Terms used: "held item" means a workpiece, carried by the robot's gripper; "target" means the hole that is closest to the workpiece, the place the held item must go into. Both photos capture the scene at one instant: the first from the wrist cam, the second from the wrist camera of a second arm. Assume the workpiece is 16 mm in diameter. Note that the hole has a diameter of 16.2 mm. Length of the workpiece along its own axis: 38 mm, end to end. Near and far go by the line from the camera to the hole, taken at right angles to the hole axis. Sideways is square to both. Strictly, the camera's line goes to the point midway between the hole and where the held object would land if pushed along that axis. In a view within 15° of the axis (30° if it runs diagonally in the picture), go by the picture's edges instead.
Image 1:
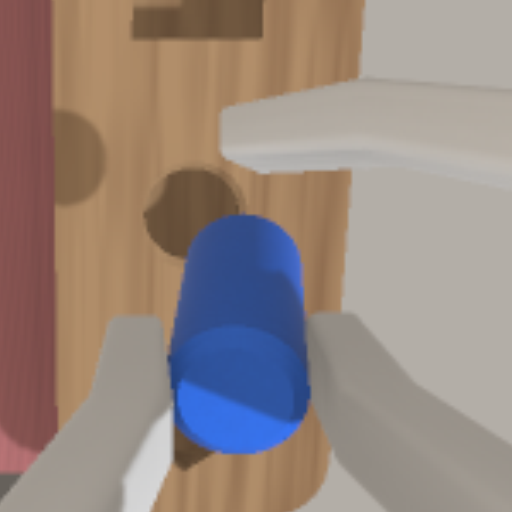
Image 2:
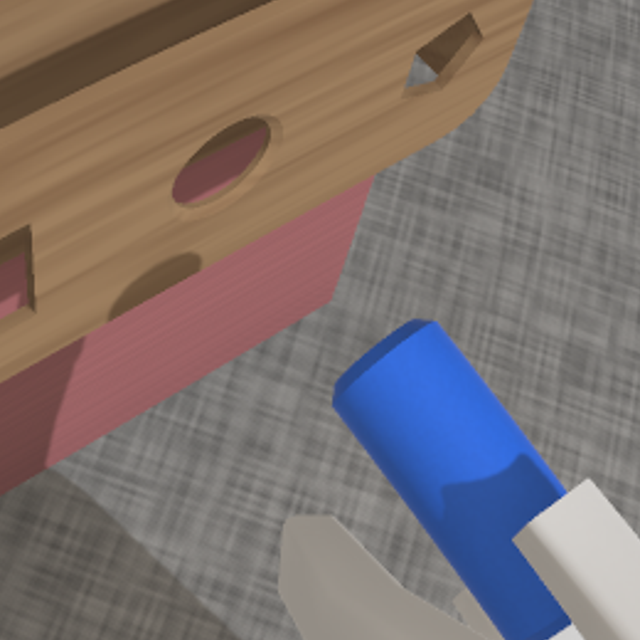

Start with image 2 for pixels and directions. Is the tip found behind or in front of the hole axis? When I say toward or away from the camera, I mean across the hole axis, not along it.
In front
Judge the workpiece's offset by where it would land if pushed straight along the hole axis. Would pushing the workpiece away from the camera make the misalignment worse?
No
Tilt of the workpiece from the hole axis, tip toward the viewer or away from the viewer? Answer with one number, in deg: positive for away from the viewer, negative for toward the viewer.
-9
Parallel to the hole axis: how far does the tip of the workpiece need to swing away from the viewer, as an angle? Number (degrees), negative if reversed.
9
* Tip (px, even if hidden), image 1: (243, 263)
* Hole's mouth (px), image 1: (191, 216)
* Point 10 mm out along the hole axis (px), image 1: (196, 234)
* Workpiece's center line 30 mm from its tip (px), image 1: (237, 364)
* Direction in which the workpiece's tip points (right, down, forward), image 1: [0.13, -0.37, 0.92]
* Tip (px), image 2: (375, 352)
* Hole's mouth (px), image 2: (226, 169)
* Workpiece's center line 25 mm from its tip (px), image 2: (505, 523)
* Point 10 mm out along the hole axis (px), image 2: (273, 222)
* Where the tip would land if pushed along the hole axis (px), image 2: (210, 158)
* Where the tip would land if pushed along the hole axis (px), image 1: (218, 197)
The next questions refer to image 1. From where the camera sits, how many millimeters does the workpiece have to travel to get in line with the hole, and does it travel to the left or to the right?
5 mm, to the left
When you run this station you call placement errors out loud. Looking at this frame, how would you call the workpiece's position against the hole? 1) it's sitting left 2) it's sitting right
2
